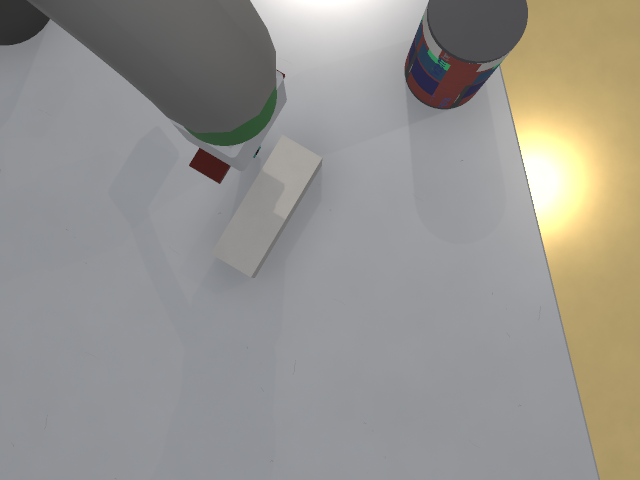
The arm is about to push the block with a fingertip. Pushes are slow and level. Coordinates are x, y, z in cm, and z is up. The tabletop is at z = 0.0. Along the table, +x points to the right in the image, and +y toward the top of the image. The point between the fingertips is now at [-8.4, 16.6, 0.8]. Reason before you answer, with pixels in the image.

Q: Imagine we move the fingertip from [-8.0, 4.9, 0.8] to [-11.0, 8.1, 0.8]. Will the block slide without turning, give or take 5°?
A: Center of mass: [268, 207]
Path: [255, 293] to [218, 252]
Looking along the push, its line passes 5.4 cm left of the center of mass.
Pushing on the left turns it clockwise.
Answer: No
